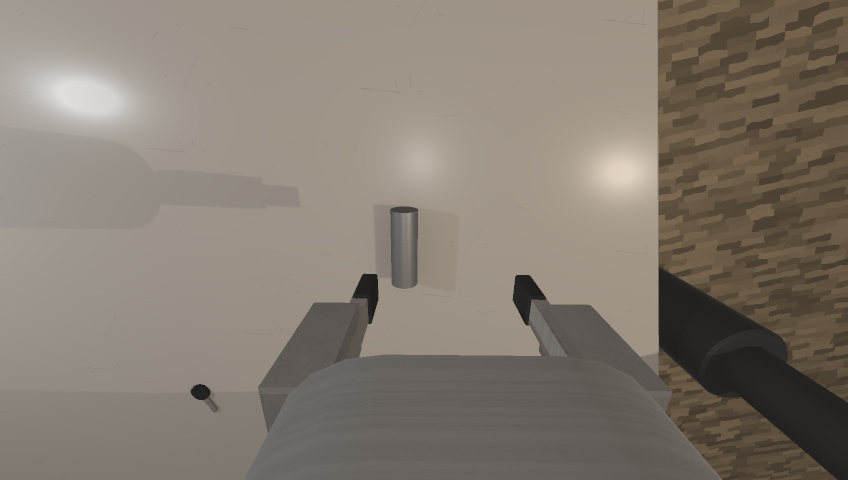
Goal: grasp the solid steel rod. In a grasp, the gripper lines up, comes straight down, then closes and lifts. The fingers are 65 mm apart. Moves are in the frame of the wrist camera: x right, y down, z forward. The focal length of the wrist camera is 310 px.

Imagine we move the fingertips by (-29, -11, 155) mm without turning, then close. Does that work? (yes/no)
yes

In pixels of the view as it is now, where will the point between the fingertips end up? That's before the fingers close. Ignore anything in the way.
(405, 252)

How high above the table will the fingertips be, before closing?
6 mm
